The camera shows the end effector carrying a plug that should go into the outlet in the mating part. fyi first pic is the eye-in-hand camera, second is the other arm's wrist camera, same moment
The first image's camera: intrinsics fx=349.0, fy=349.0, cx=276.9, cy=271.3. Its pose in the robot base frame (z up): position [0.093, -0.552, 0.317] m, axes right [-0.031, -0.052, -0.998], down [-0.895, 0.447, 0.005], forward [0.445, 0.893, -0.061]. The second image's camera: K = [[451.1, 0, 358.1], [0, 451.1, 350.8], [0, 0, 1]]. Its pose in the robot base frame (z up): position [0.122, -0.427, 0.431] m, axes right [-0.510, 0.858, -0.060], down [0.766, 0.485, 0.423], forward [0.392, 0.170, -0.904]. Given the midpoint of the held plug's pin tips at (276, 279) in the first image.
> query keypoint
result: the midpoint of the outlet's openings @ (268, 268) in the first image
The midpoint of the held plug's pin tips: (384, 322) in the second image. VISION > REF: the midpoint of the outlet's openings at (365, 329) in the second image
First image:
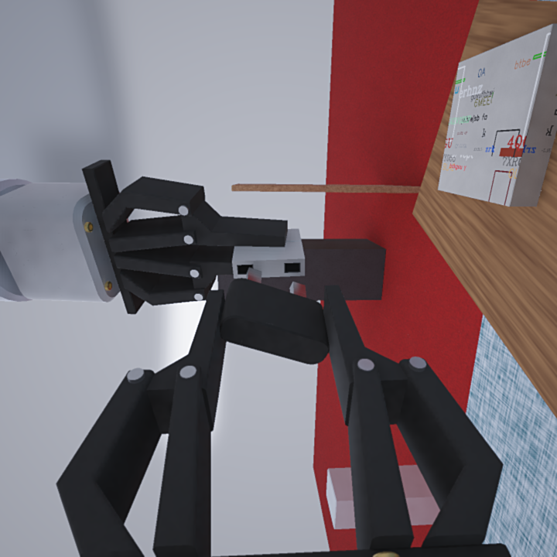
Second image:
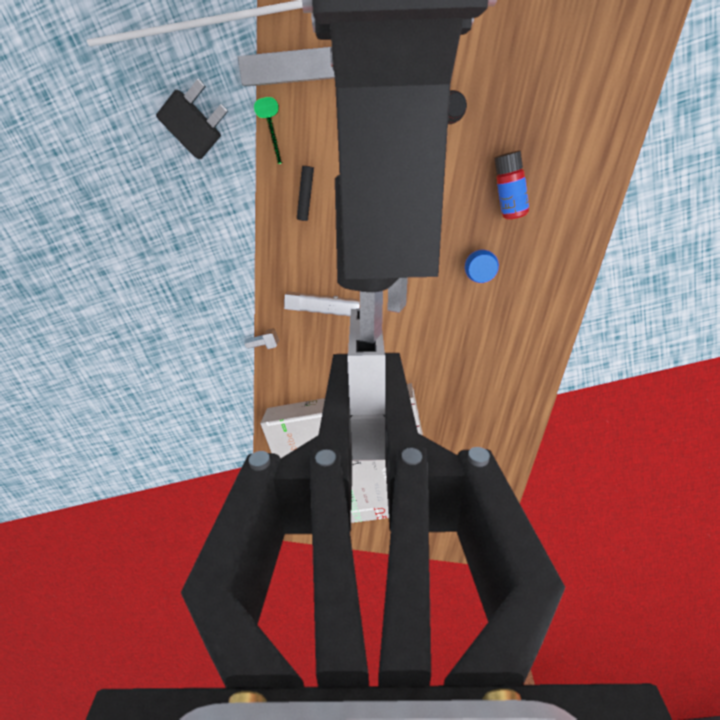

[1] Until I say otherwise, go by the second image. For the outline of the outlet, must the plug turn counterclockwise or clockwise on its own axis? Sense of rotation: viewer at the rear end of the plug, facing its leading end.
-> Counterclockwise
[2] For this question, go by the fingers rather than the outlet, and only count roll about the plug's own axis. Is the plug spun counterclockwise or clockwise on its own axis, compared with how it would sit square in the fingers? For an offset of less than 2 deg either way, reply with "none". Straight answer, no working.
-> Clockwise
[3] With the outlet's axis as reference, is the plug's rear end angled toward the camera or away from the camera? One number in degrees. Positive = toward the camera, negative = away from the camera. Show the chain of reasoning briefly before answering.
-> Leading end at (384, 322)
10 mm back along its center line: (385, 290)
If it were straight, that would be at (384, 290)
The difference has a component of 0.4 px toward the camera
At about 1.15 px/mm, that's 0.4 / 1.15 = 0.3 mm
Its rear end leans asin(0.3 / 10) = 2° that way, so its leading end points away from the camera
So: 2
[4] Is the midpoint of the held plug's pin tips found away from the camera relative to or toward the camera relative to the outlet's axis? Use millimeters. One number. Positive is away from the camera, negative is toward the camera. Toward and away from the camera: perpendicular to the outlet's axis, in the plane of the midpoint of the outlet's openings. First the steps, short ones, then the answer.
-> The second image: leading end at (384, 322), outlet at (365, 329)
The first image: leading end at (276, 279), outlet at (268, 268)
Let g be the gap along the axis, d the offset away from the second image's camera, and s the offset to the right in the second image
s ≈ 5.6 mm
In the second image it looks 1.8 mm out along the axis: 0.92 g + 0.4 d - 0.01 s = 1.8
In the first image it looks 3.4 mm across the axis (right is positive): 1.0 d = 3.4
Solving: g = 0.5 mm, d = 3.4 mm
So: 3.4
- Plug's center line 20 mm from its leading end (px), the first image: (275, 305)
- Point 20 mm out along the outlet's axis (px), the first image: (269, 293)
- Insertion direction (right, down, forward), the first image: [-0.03, -0.52, 0.85]
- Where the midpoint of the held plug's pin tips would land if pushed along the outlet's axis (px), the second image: (384, 324)
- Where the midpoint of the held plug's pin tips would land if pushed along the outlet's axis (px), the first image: (276, 278)
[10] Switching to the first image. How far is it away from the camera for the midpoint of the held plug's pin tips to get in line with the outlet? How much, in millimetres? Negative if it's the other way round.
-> -5.6
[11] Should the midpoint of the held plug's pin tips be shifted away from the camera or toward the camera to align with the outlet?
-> Toward
